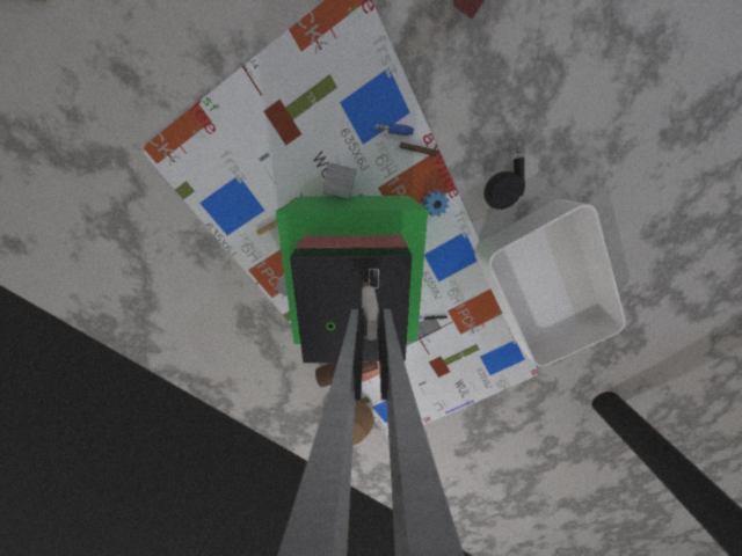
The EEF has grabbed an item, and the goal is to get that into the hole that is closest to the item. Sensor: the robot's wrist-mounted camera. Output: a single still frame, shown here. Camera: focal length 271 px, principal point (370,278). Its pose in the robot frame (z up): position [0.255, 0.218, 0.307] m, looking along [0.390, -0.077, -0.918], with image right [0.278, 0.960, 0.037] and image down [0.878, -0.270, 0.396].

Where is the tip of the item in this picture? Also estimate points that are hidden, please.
(366,291)

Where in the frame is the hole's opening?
(373,278)

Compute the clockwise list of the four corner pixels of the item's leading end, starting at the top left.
(362,282), (370,282), (370,300), (363,300)

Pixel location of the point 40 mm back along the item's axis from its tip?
(372,329)

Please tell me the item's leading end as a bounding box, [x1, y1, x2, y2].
[362, 282, 370, 300]

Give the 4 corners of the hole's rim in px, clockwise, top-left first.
(369,269), (377,269), (377,287), (369,287)

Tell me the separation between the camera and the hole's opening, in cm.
17.2 cm

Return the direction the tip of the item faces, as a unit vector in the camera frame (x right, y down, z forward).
[-0.08, -0.39, 0.92]

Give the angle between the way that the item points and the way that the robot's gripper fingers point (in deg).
5°

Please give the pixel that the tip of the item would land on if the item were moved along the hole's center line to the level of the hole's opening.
(366,283)

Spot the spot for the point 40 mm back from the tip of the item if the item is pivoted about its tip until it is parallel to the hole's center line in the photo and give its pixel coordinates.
(368,329)

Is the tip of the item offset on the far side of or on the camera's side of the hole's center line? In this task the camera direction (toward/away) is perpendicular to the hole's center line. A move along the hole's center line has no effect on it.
Far side

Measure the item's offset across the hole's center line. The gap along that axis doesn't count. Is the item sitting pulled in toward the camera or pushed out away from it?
Pushed out away from the camera, 3 mm.

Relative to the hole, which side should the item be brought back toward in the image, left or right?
Right

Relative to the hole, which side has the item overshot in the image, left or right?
Left

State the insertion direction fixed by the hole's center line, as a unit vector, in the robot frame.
[0.00, 0.00, -1.00]

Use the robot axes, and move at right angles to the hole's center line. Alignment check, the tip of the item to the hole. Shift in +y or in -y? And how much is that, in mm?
+y, 6 mm

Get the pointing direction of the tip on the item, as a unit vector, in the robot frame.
[-0.01, -0.04, -1.00]

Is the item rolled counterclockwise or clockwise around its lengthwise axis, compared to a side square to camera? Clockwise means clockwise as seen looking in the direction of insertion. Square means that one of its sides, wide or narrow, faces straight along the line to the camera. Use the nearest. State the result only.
Clockwise

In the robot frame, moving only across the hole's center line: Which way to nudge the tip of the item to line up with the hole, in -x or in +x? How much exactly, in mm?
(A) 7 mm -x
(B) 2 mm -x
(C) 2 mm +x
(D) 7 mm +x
B
